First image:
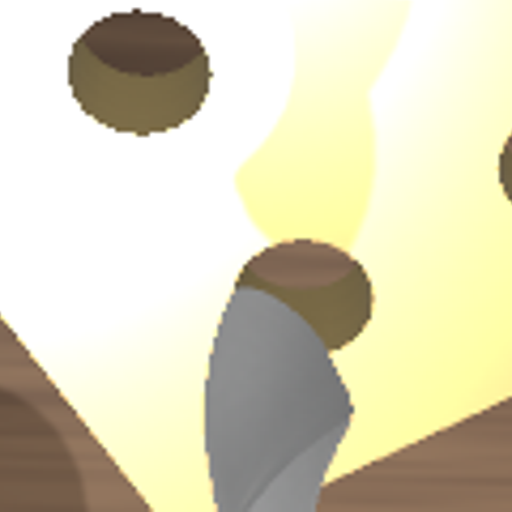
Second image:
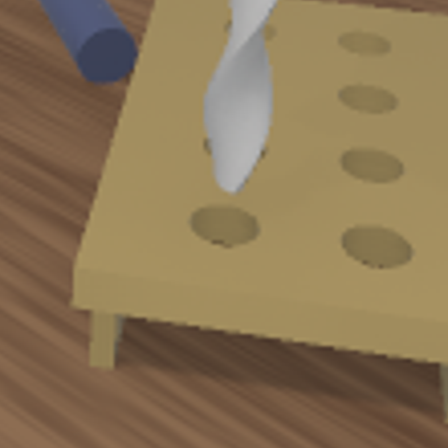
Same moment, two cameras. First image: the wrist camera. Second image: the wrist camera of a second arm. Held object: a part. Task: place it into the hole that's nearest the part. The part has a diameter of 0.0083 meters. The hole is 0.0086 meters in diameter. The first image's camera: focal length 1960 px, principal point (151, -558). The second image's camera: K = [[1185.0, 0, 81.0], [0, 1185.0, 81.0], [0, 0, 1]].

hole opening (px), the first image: (303, 298)
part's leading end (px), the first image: (281, 338)
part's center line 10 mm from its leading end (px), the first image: (276, 466)
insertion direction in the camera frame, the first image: [0.05, -0.29, 0.96]
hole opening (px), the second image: (224, 224)
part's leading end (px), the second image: (229, 176)
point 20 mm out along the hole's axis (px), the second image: (242, 83)
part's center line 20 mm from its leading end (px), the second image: (247, 24)
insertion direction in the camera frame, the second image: [-0.04, 0.87, 0.49]
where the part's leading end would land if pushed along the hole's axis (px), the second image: (224, 213)
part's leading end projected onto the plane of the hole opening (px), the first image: (279, 271)

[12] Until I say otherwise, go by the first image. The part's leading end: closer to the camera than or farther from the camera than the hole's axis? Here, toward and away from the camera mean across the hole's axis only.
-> closer

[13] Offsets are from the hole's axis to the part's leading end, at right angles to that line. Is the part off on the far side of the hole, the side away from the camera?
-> No

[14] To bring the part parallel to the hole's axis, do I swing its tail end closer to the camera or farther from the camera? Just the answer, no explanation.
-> farther

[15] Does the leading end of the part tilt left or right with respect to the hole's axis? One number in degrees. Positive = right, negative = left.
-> 2

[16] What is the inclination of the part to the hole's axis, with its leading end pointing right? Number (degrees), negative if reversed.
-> 2

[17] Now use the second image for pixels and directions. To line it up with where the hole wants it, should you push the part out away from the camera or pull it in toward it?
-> Pull in

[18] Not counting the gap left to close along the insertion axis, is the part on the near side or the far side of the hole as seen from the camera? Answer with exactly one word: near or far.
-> far
